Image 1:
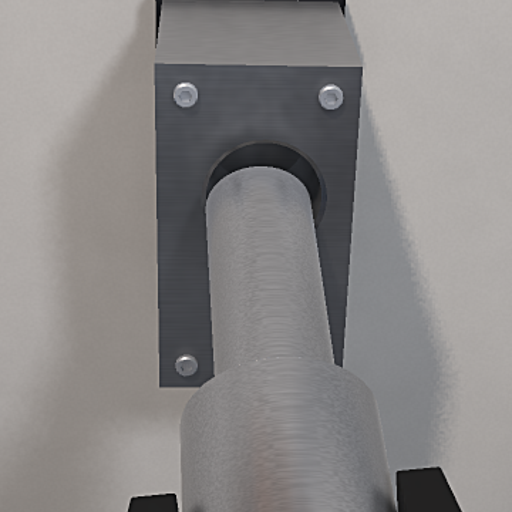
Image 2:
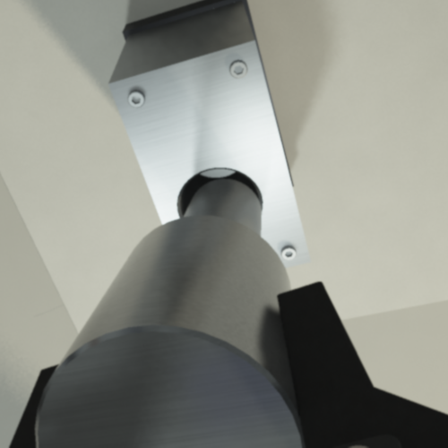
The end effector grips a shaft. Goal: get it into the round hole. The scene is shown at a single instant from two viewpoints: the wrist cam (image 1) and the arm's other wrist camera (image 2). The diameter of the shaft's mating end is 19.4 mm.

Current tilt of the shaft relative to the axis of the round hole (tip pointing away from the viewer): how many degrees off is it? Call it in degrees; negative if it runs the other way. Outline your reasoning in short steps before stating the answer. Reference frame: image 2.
If it were straight, the shaft would be seen about 32° from end-on
It's seen about 17° from end-on
Its tail end leans 32 - 17 = 15° toward the viewer, so its tip points away from the viewer
Answer: 15
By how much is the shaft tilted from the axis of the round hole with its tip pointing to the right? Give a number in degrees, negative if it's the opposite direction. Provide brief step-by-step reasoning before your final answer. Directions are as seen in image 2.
Tip at (225, 214)
50 mm back along its center line: (205, 293)
If it were straight, that would be at (235, 354)
The difference has a component of 25.4 px to the left
At about 5.39 px/mm, that's 25.4 / 5.39 = 4.7 mm
Its tail end leans asin(4.7 / 50) = 5° that way, so its tip points to the right
Answer: 5
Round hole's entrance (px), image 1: (264, 199)
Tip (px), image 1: (258, 208)
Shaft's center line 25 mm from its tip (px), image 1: (267, 303)
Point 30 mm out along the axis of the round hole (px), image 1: (271, 270)
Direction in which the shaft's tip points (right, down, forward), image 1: [-0.08, -0.71, 0.70]
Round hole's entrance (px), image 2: (219, 205)
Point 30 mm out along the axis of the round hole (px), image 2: (224, 274)
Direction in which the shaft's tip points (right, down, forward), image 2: [0.15, -0.23, 0.96]
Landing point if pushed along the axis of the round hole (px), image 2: (224, 205)
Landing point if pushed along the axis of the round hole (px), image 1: (257, 198)
